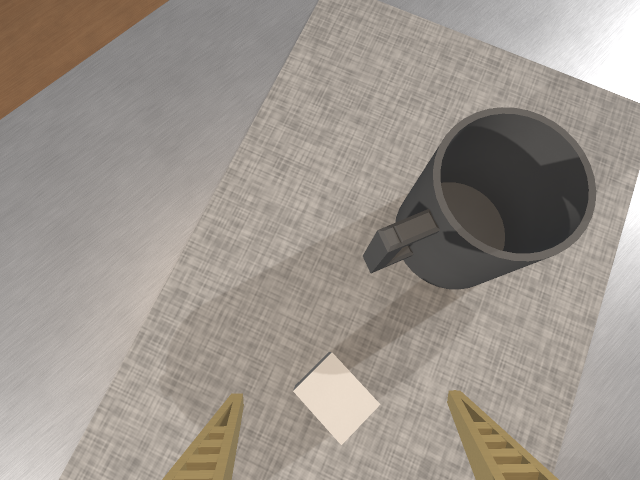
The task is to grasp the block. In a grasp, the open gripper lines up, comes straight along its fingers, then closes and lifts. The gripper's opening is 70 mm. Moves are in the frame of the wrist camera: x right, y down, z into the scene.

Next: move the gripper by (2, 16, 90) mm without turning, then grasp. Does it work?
No.
